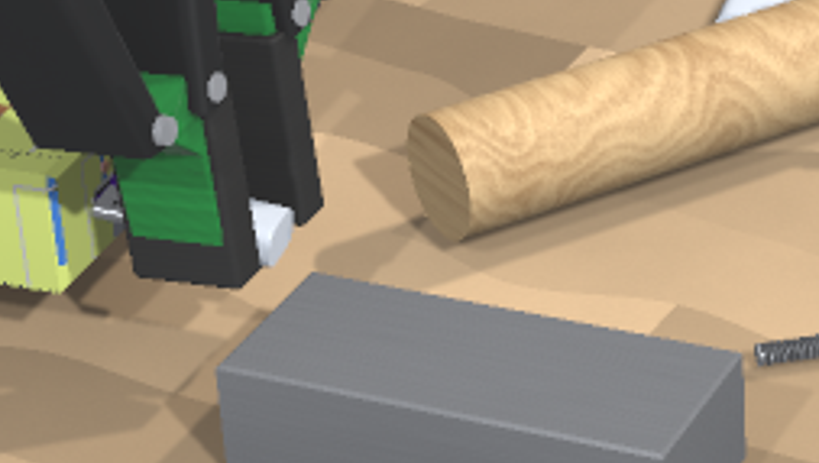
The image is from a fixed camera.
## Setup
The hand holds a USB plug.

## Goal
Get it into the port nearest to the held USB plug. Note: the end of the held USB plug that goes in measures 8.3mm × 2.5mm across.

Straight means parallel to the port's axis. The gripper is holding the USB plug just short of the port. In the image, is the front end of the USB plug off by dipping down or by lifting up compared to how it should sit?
up
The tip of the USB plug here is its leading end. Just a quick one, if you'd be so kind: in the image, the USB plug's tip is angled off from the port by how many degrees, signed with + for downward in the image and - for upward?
-3°
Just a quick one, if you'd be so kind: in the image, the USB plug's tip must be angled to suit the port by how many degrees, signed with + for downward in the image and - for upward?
+3°
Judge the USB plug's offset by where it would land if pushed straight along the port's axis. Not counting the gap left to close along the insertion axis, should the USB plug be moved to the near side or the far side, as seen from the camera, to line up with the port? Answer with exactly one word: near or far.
far
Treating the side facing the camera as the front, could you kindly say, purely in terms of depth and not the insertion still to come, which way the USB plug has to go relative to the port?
Toward the back
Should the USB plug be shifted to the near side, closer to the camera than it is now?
No
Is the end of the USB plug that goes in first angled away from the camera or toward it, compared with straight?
toward
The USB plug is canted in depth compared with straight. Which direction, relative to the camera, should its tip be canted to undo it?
Away from the camera
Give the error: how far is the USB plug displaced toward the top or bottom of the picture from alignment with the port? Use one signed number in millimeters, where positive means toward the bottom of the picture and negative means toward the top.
+2 mm
